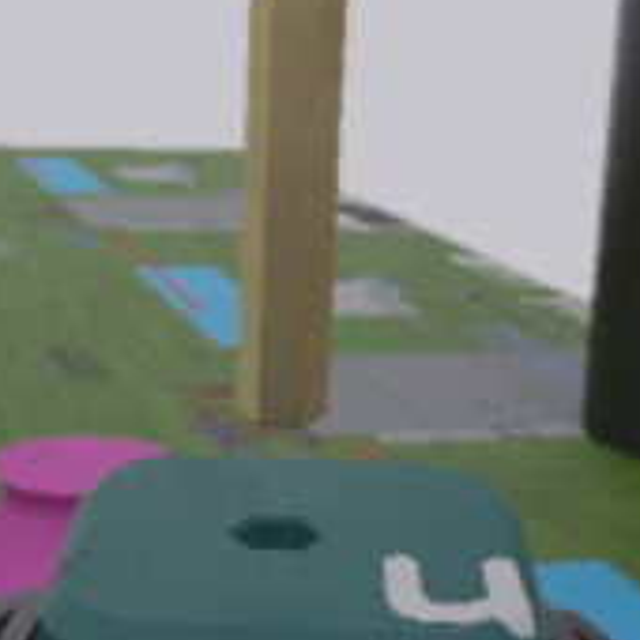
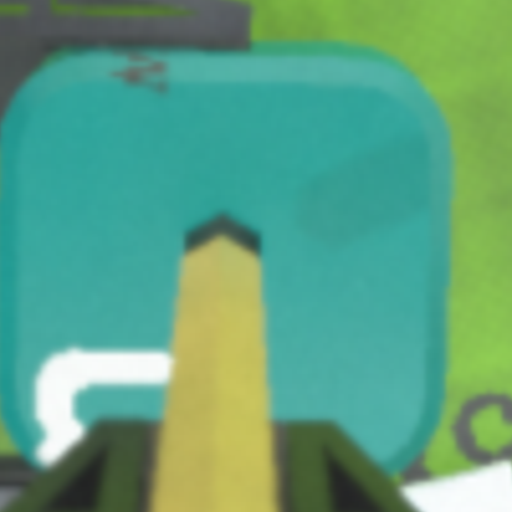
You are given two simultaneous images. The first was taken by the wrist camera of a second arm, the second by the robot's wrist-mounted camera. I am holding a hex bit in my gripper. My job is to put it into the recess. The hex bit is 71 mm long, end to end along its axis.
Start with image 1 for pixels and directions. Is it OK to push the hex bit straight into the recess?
Yes. It's lined up and straight, so push it straight in.
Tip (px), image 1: [281, 416]
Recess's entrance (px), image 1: [276, 532]
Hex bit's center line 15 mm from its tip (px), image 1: [289, 210]
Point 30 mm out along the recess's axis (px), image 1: [292, 121]
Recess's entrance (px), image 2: [221, 257]
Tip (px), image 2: [220, 278]
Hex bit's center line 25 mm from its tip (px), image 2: [218, 355]
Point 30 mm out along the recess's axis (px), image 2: [220, 340]
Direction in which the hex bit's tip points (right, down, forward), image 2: [-0.03, -0.12, 0.99]
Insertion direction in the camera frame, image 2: [-0.04, -0.11, 0.99]
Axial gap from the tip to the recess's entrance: 8.9 mm
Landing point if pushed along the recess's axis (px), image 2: [221, 257]
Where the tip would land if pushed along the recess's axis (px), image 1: [276, 532]

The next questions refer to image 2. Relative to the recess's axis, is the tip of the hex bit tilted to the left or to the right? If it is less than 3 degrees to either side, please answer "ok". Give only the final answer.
ok
